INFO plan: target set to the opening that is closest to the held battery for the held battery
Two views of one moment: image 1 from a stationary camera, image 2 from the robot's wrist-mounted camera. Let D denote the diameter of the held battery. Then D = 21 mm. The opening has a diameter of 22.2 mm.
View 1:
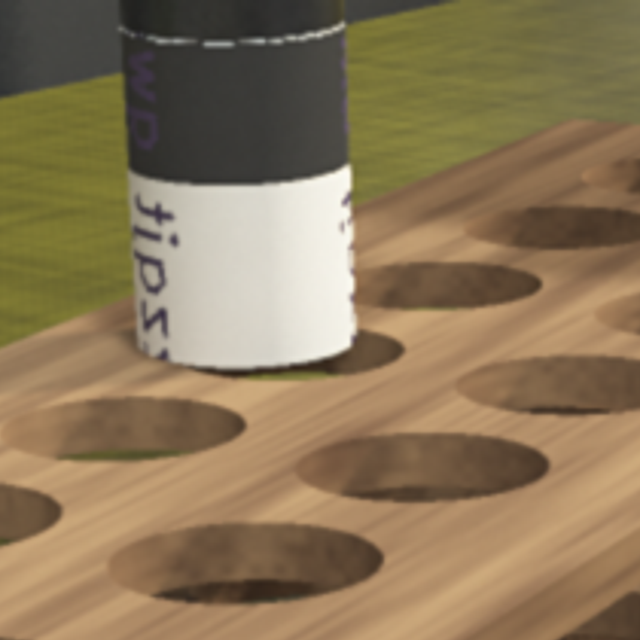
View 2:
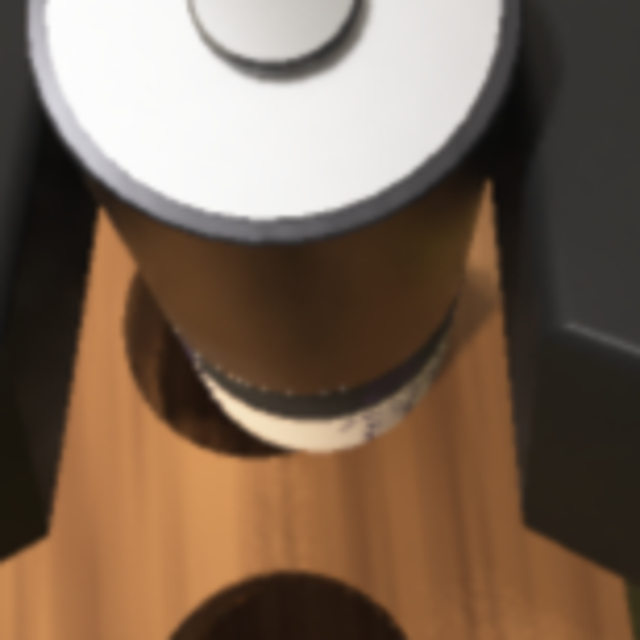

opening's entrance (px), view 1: (290,352)
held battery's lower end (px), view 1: (246,343)
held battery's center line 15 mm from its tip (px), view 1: (239,187)
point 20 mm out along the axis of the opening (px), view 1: (281,141)
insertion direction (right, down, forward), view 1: [0.01, 0.90, 0.43]
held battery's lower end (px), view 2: (321,317)
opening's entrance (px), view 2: (257,317)
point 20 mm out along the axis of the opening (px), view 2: (240,263)
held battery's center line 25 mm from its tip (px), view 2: (310,246)
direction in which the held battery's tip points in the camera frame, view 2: [-0.02, 0.42, 0.91]
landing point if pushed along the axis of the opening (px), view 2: (321,317)
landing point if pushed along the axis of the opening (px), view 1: (247,345)
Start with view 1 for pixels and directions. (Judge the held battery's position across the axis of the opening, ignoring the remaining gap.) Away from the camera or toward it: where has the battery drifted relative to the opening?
Away from it
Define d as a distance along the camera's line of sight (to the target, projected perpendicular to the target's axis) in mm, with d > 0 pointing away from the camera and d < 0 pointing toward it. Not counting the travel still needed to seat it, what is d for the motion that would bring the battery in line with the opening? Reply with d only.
-3.1
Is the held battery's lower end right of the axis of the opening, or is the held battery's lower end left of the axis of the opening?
left
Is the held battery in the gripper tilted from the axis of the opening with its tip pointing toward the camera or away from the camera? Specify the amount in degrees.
0°
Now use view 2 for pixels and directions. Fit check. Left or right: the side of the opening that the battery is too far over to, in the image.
Right
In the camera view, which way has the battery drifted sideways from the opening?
To the right
